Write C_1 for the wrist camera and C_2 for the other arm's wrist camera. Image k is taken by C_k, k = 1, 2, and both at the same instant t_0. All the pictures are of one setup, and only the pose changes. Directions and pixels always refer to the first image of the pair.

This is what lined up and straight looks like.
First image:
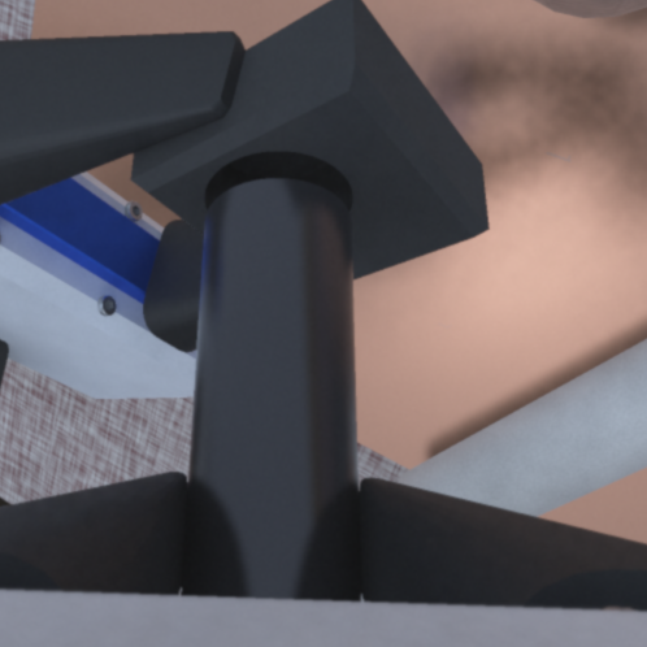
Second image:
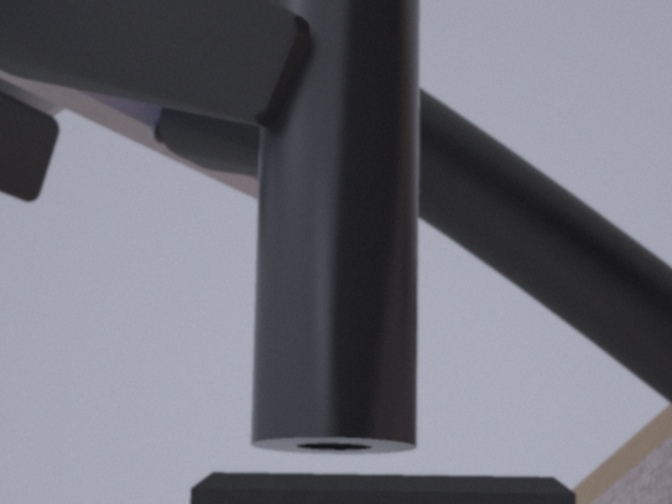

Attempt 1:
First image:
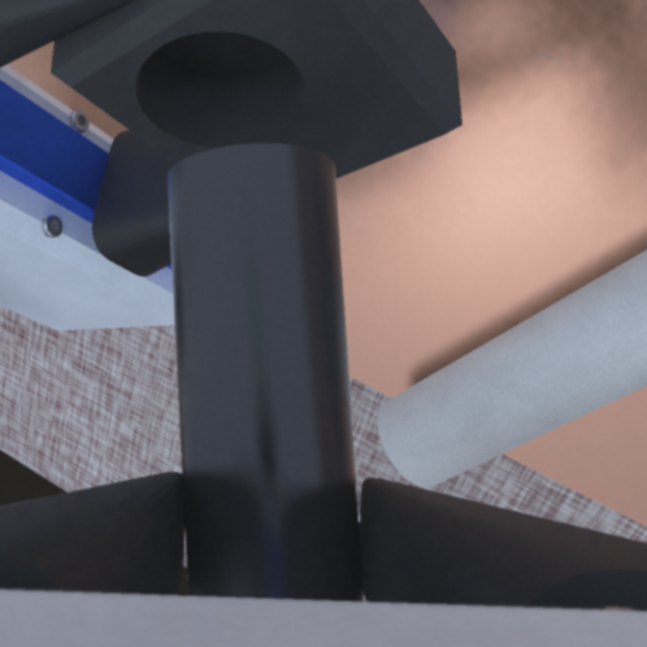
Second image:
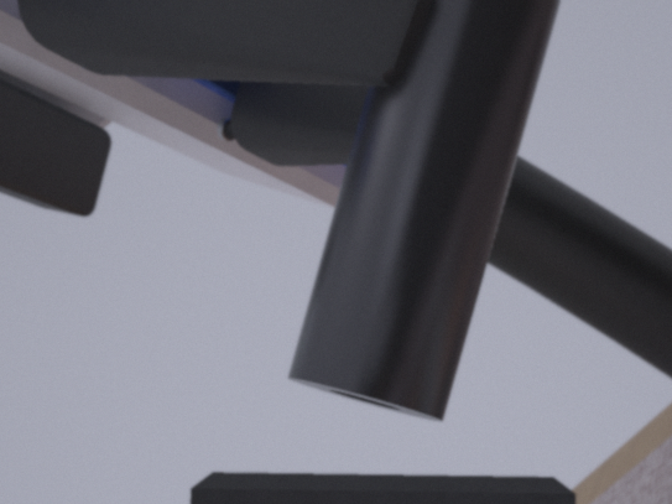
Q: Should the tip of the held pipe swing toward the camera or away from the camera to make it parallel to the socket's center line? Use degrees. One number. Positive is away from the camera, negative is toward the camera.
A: 16
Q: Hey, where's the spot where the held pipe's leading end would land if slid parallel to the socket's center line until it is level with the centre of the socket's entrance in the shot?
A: (251, 105)
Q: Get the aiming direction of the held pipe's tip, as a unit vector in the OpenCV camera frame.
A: [-0.06, -1.00, 0.07]
